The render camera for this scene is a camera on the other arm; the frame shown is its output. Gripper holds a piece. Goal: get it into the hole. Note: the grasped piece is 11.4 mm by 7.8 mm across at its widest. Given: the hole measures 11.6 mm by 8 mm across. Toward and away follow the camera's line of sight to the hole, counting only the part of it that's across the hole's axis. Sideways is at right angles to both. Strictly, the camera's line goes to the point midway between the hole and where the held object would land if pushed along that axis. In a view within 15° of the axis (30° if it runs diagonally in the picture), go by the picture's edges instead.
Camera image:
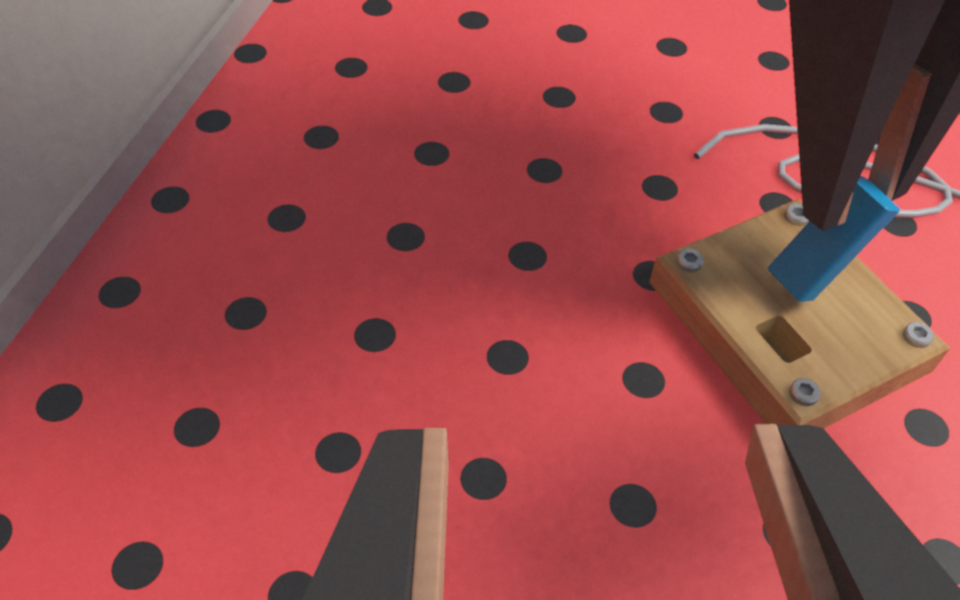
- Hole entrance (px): (783, 338)
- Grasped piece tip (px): (789, 284)
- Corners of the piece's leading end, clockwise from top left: (764, 267), (780, 266), (814, 301), (799, 303)
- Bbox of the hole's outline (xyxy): [753, 313, 814, 364]
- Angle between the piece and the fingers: 33°
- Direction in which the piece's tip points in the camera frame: [-0.48, 0.70, 0.53]
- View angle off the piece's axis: 71°
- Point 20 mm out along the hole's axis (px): (811, 282)
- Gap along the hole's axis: 4.3 mm
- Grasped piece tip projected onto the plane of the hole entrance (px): (784, 296)
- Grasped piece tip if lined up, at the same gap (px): (789, 327)
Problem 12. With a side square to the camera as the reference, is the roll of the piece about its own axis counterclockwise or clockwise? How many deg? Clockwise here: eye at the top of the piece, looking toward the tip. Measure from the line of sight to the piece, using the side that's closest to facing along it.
17° clockwise
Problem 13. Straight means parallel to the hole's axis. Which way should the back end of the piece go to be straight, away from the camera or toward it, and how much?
Toward the camera, 27 degrees.
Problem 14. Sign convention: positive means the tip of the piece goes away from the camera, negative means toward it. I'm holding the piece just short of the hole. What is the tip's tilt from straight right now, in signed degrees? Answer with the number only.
-27
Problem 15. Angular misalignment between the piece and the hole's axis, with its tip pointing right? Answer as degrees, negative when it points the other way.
-16
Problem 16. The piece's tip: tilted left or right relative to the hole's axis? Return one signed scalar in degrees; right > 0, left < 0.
-16
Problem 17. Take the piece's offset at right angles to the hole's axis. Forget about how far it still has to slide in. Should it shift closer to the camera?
Yes
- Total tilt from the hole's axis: 31°
